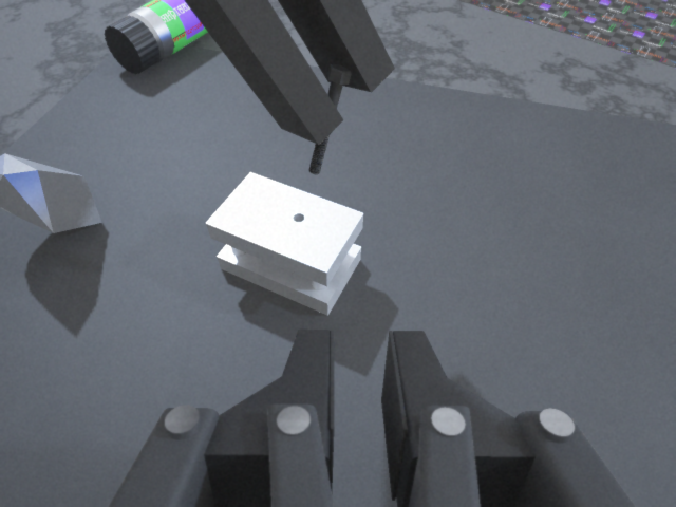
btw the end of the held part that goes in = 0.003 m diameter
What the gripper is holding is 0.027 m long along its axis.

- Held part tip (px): [314, 172]
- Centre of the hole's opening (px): [298, 217]
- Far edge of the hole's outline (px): [298, 213]
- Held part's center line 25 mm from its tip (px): [339, 75]
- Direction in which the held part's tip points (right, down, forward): [-0.25, 0.78, 0.57]
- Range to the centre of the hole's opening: 14.6 cm
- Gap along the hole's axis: 25 mm
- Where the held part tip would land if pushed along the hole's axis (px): [317, 233]
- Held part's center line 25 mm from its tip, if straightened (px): [309, 85]
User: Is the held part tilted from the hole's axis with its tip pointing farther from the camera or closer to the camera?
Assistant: Closer
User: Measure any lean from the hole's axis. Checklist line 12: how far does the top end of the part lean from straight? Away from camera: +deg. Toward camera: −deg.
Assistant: 14.6°
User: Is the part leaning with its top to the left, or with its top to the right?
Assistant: Top to the right
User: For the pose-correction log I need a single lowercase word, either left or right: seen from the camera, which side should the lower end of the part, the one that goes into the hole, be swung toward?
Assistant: right
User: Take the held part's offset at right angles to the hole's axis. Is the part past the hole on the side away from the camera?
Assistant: No
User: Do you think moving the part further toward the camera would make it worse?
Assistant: Yes
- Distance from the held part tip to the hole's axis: 9 mm
